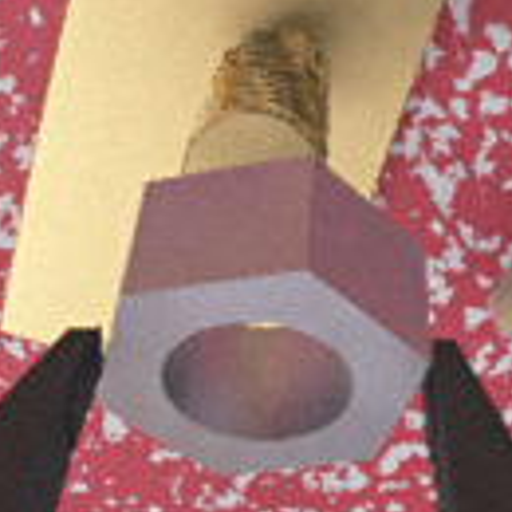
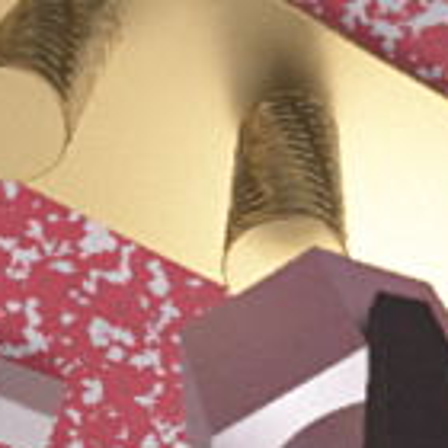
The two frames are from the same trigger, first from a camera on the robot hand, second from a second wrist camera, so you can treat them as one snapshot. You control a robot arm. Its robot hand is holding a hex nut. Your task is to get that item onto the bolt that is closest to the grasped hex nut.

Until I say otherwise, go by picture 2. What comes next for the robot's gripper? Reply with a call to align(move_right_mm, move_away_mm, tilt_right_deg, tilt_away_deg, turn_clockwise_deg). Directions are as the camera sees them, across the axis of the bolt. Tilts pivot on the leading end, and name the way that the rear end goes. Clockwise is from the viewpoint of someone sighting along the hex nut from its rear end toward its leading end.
align(-2.7, 2.8, -18, -5, 0)
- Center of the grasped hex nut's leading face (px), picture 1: (266, 268)
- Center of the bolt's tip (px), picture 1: (252, 177)
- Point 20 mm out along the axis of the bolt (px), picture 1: (238, 244)
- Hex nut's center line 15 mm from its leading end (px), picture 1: (258, 370)
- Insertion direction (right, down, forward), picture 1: [0.00, -0.45, 0.89]
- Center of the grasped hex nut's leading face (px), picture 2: (305, 356)
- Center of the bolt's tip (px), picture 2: (286, 271)
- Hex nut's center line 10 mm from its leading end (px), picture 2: (331, 414)
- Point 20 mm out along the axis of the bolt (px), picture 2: (284, 361)
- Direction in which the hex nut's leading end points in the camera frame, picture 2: [-0.27, -0.52, 0.81]
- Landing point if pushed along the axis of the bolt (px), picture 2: (304, 255)
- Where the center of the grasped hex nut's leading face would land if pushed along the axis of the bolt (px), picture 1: (278, 191)
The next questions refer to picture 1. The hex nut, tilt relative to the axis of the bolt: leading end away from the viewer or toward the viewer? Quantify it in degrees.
Toward, 18.5 deg
